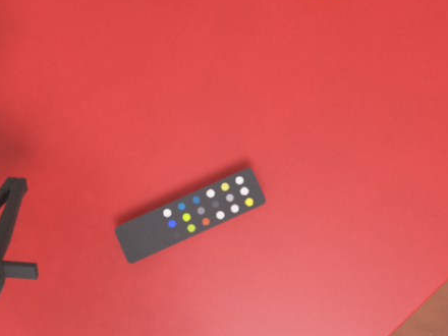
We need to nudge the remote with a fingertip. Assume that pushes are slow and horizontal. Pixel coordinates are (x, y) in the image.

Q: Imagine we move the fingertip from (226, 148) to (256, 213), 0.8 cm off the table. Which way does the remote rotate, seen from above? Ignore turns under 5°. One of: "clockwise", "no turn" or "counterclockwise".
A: clockwise

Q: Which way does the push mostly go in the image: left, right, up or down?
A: down
